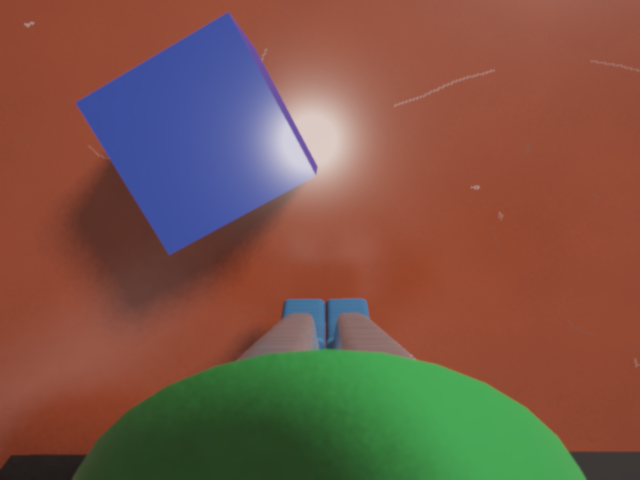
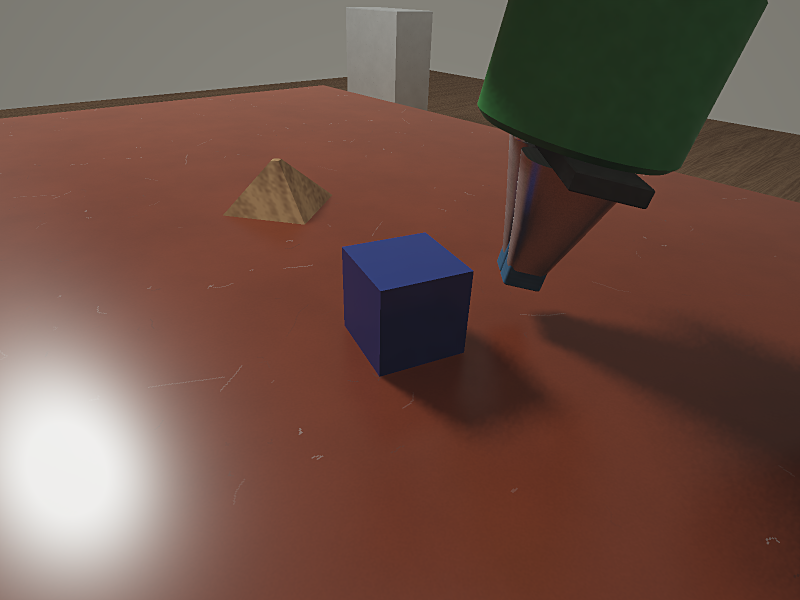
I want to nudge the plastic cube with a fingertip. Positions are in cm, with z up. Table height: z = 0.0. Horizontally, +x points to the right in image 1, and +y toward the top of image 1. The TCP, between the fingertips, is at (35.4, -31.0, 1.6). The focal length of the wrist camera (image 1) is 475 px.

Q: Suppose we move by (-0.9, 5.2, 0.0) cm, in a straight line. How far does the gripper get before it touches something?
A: About 2.7 cm

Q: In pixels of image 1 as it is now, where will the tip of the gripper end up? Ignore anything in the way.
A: (288, 112)

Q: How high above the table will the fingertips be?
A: 1.6 cm

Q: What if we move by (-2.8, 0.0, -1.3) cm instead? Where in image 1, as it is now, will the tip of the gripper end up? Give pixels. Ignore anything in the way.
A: (223, 306)
